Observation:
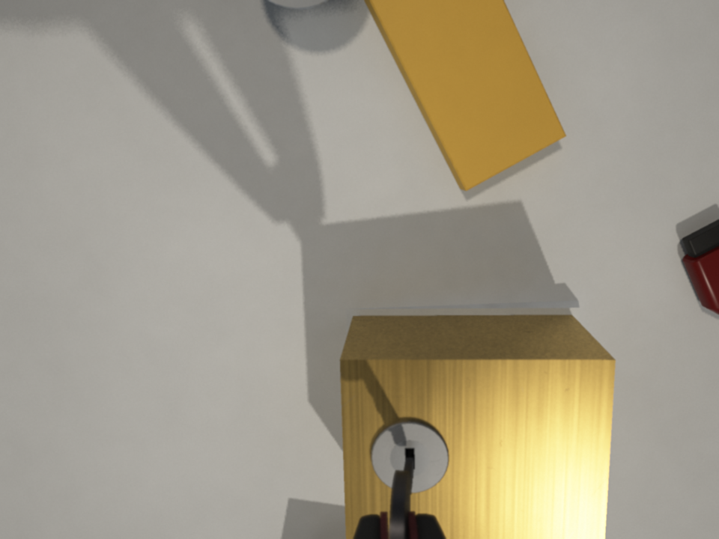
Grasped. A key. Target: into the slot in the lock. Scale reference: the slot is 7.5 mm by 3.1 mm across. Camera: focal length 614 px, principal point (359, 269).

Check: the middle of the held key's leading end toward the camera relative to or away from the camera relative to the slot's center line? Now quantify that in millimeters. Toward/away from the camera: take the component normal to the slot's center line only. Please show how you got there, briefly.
Tip at (410, 464), slot at (409, 458)
Gap along the axis ≈ 5.8 mm
Pushed straight in, it lands at (409, 455)
Its miss has a component of 3.2 px toward the camera
Scale that way ≈ 2.86 px/mm
Offset = 3.2 / 2.86 = 1.1 mm
Answer: Toward, 1.1 mm
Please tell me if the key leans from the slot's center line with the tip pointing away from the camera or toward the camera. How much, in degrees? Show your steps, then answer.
If it were straight, the key would be seen about 29° from end-on
It's seen about 22° from end-on
Its tail end leans 29 - 22 = 7° toward the camera, so its tip points away from the camera
Answer: Away, 7°
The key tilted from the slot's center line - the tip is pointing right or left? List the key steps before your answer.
Tip at (410, 464)
30 mm back along its center line: (403, 508)
If it were straight, that would be at (411, 523)
The difference has a component of 7.1 px left
At about 3.82 px/mm, that's 7.1 / 3.82 = 1.9 mm
Its tail end leans asin(1.9 / 30) = 4° that way, so its tip points right
Answer: Right
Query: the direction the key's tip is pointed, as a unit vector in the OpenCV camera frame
[0.14, -0.07, 0.99]
